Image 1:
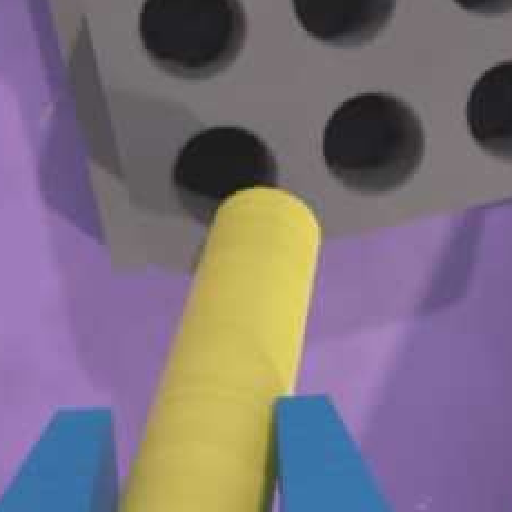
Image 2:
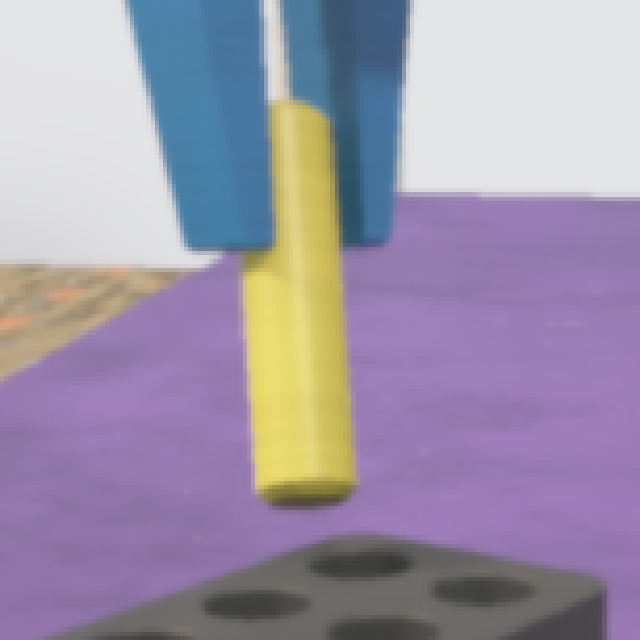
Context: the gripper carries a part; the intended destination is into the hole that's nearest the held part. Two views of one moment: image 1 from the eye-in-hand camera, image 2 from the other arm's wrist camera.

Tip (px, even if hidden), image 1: [268, 226]
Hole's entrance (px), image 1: [224, 177]
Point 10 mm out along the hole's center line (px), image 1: [230, 190]
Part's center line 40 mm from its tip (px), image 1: [214, 437]
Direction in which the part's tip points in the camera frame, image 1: [0.13, -0.49, 0.86]
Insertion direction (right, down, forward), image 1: [-0.14, -0.12, 0.98]
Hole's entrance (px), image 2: [360, 563]
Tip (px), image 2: [307, 501]
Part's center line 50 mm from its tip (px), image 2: [285, 191]
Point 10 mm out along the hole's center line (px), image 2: [358, 501]
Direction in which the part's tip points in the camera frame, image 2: [0.09, 0.99, -0.14]
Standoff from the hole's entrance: 10.0 mm
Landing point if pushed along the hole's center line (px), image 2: [310, 563]
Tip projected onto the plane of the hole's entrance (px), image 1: [260, 211]

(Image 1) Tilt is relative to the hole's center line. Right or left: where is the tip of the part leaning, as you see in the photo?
right

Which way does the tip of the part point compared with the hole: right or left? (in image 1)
Right

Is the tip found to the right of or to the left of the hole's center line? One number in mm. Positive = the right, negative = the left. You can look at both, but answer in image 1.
5.5

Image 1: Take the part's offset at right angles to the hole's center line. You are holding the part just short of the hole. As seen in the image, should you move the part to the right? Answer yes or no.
No

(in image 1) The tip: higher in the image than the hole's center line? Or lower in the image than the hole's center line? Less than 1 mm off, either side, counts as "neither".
Lower

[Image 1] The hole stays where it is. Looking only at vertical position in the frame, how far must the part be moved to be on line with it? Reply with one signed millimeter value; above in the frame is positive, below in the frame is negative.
+5.5 mm

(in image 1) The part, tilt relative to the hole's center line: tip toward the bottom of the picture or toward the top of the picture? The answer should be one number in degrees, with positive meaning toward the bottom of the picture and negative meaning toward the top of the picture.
-23

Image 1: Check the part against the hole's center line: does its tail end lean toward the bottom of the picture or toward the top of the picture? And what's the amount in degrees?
Down, 23 deg
